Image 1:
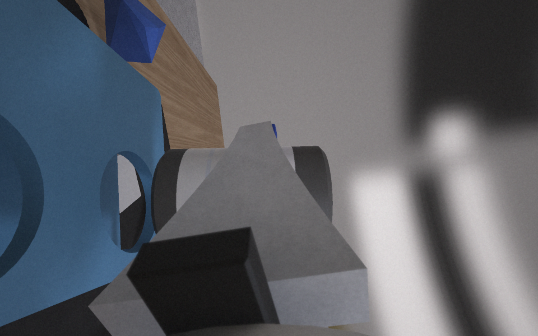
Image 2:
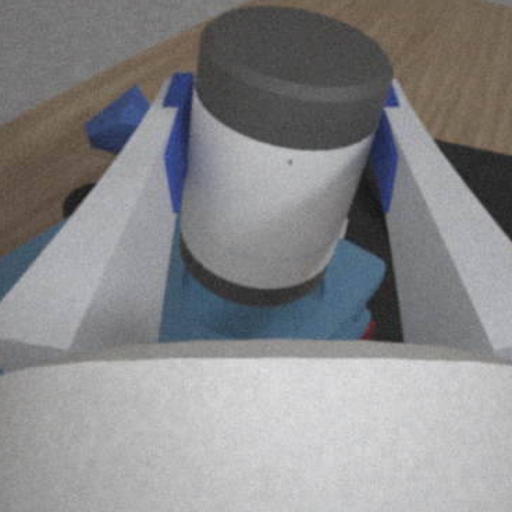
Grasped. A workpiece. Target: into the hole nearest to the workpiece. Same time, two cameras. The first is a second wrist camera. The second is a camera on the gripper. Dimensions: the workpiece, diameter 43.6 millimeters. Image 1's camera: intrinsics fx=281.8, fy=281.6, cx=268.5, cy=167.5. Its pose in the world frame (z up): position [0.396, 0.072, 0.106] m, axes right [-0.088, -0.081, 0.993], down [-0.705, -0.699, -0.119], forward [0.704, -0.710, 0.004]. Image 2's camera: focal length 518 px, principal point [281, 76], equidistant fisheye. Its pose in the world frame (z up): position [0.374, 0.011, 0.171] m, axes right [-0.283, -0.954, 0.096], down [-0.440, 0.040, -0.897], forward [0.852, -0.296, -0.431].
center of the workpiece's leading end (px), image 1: [169, 198]
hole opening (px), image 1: [133, 200]
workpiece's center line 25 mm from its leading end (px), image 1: [225, 197]
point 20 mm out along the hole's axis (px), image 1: [176, 195]
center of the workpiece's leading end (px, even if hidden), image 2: [253, 251]
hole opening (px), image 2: [253, 281]
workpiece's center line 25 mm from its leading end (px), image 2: [267, 187]
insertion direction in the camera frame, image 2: [-0.05, 0.87, 0.48]
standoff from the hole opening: 17 mm
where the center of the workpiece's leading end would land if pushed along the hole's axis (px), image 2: [252, 286]
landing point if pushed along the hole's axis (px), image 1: [131, 203]
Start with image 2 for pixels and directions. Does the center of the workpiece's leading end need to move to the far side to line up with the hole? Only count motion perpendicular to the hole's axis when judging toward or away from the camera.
yes
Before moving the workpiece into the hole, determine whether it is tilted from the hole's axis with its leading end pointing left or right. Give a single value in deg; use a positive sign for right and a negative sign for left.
-7
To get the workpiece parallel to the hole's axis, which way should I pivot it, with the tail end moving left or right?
left
